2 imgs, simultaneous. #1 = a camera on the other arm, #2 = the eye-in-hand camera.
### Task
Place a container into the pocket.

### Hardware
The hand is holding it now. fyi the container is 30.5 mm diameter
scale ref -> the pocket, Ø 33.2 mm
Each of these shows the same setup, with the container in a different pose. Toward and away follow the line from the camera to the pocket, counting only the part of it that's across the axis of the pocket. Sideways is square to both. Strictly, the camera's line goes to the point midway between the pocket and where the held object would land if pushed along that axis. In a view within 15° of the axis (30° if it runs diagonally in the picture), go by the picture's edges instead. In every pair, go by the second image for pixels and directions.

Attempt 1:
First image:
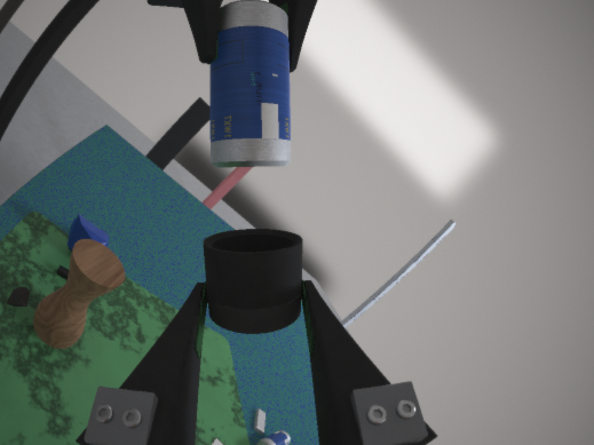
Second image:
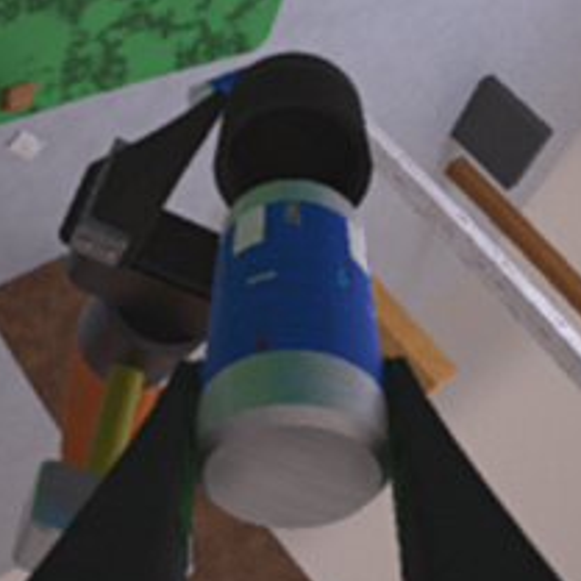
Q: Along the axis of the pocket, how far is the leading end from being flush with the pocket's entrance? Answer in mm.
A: 28.5 mm

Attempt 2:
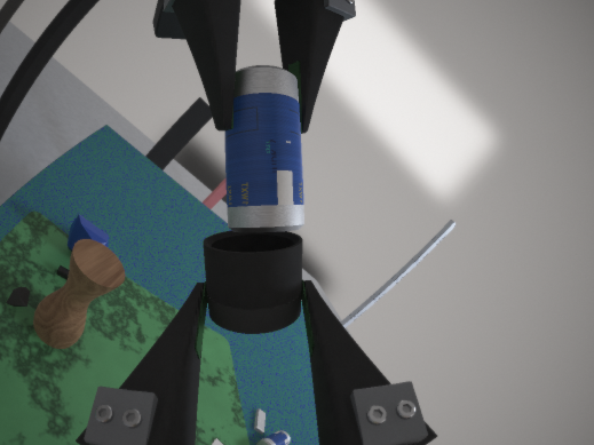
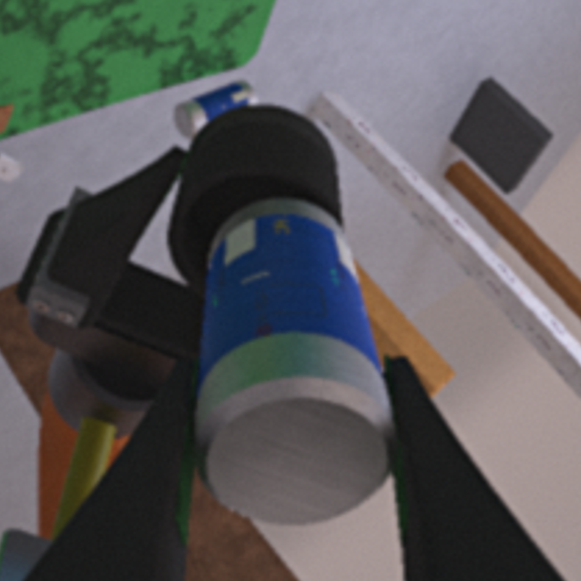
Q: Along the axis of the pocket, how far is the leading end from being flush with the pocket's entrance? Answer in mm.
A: 3.3 mm

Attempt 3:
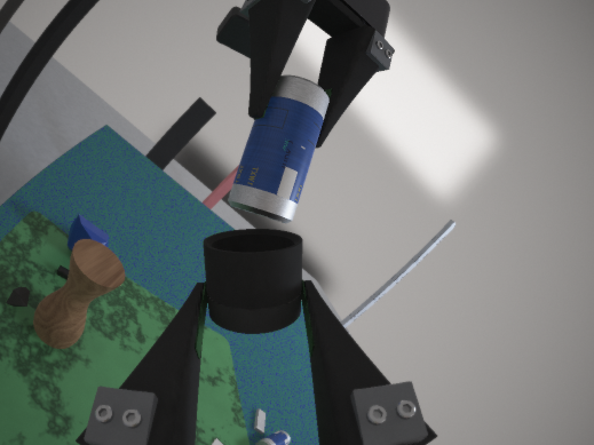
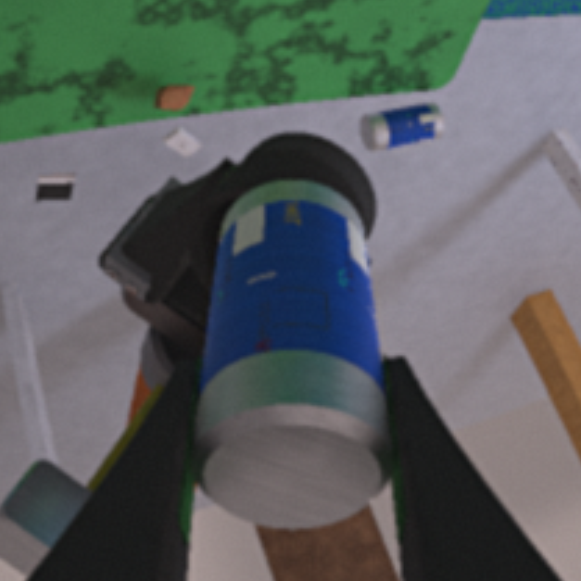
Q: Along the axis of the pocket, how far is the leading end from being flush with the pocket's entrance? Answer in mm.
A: 6.8 mm

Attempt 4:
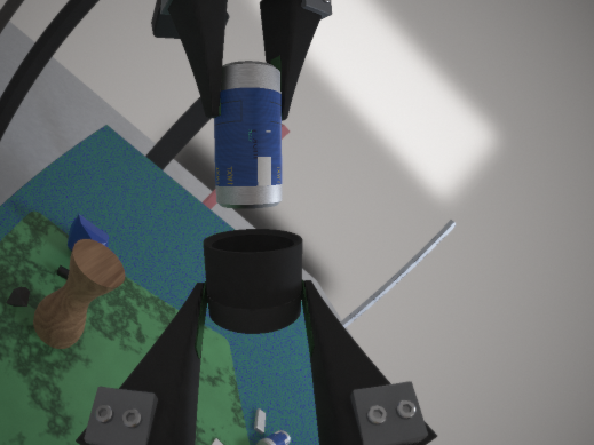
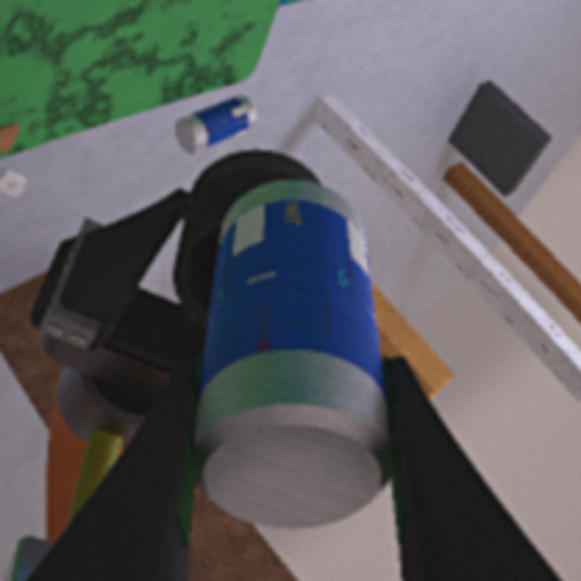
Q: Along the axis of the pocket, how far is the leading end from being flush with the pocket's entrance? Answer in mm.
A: 10.8 mm

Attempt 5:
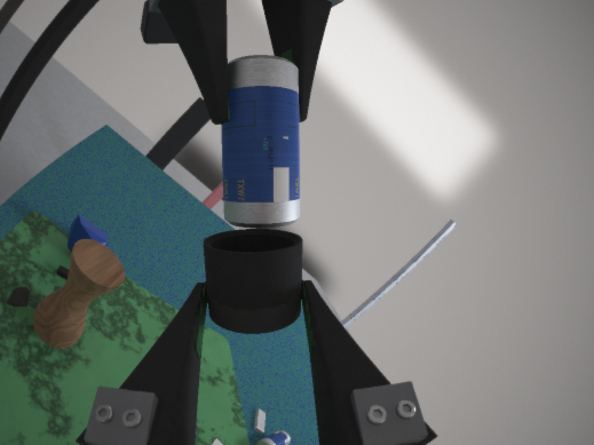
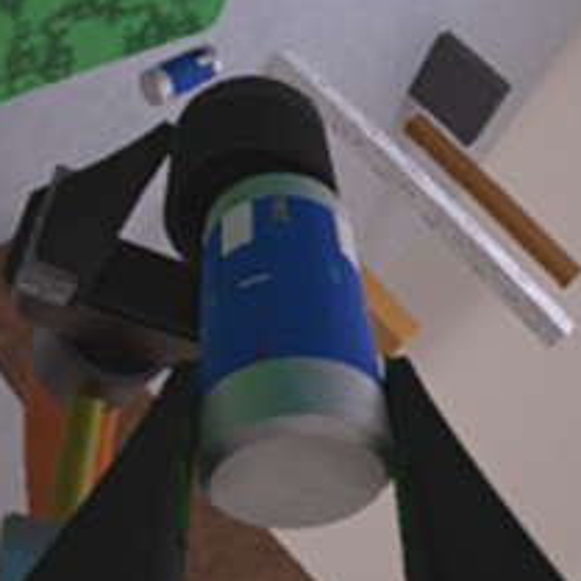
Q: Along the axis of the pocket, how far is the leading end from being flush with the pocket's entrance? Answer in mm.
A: 6.3 mm
